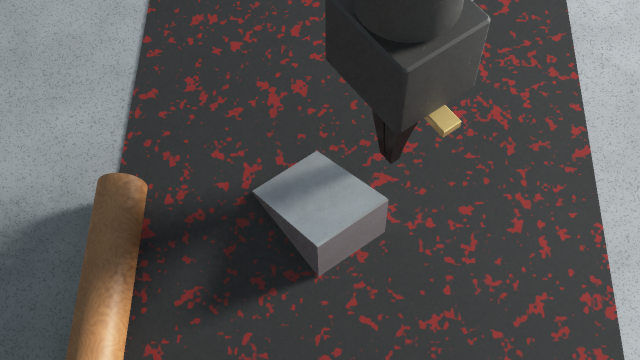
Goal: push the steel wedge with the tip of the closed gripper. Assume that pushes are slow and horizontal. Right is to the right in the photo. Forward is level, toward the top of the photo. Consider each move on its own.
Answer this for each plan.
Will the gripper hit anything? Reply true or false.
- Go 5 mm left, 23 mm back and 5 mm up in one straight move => false
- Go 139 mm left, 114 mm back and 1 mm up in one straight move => true
